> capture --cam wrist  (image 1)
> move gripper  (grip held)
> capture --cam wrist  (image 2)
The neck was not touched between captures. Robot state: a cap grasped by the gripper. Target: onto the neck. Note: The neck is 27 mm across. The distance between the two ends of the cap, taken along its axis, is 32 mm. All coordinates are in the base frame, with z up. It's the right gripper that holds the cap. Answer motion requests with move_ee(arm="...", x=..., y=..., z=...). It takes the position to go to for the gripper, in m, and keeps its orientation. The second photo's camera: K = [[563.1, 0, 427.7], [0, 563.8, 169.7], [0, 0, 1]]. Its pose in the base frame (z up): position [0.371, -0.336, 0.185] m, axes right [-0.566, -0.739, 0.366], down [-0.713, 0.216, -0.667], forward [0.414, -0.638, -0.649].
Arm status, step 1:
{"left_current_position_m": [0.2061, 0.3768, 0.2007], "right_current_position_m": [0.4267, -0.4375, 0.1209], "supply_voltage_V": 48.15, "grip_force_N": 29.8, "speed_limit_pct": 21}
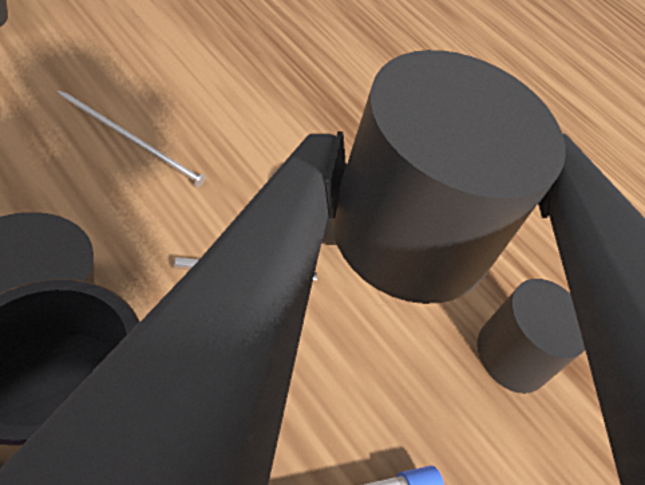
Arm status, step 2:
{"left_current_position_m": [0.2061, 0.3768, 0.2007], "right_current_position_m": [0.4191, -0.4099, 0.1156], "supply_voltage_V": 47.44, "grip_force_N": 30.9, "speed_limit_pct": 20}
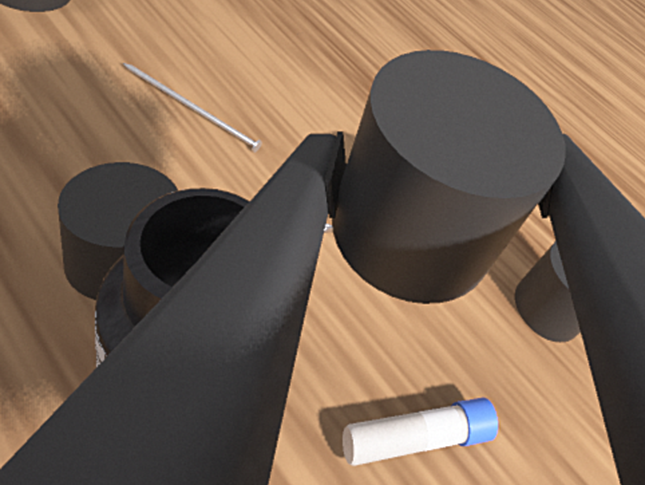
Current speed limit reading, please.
20%
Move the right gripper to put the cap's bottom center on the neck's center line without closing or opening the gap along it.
move_ee(arm="right", x=0.4362, y=-0.3760, z=0.1156)
